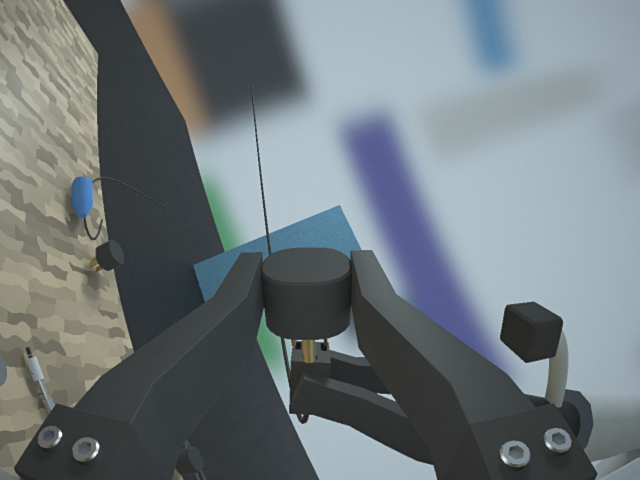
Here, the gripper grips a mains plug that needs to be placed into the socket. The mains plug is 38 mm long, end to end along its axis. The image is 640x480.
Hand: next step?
Tilt the mains plug's back end 4 deg to the right and 11 deg further from the camera, pivoting on its tip. Move the mains plug 1 mm to the right and 30 mm further from the camera. Then push it straight in.
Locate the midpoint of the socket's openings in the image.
(310, 351)
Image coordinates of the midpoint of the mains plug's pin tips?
(309, 349)
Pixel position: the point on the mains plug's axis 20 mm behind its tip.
(307, 307)
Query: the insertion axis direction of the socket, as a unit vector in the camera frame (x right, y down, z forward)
[-0.06, 0.98, 0.17]
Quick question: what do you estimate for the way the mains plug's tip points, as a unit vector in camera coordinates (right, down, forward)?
[0.02, 0.93, 0.36]
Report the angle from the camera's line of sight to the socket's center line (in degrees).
61 deg
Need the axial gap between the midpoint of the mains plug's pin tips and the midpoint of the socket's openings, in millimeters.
17 mm
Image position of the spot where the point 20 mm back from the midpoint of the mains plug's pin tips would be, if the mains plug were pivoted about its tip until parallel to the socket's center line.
(312, 302)
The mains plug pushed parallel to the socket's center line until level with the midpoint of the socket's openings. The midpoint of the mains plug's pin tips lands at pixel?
(307, 385)
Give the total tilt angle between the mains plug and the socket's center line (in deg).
12 deg
